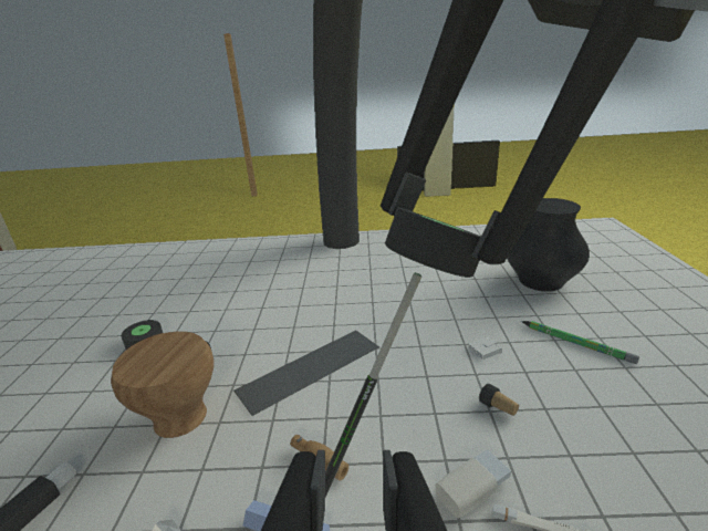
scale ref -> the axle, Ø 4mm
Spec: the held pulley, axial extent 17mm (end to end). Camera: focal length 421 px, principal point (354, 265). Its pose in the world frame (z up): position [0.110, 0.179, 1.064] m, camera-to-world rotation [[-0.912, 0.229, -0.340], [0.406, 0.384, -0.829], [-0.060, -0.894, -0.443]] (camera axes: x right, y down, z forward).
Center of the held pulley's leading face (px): (427, 260)
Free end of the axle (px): (418, 273)
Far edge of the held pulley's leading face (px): (429, 255)
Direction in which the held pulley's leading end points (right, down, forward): [-0.32, 0.93, 0.19]
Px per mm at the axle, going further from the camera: 0.5
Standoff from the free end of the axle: 7.2 mm
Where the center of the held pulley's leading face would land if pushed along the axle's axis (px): (421, 275)
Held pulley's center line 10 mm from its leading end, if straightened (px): (437, 238)
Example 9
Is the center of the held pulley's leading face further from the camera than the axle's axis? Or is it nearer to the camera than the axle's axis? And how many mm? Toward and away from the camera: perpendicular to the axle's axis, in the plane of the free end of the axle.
Can't tell exactly from this view: somewhere between 2.0 mm nearer and 8.0 mm further. A closer look or another angle would help.
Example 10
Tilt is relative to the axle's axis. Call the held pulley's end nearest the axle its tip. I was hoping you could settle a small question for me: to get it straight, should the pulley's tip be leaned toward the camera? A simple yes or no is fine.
No
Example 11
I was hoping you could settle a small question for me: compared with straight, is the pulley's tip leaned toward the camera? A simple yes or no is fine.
Yes
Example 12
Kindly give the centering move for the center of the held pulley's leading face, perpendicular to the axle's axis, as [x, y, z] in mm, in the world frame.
[0.6, -1.4, 0.3]
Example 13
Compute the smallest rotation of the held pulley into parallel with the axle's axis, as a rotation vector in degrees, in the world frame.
[-3, 0, -2]
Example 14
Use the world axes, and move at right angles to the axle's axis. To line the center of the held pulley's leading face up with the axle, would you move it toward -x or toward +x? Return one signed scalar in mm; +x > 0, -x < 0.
0.6
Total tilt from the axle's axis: 3.9 degrees
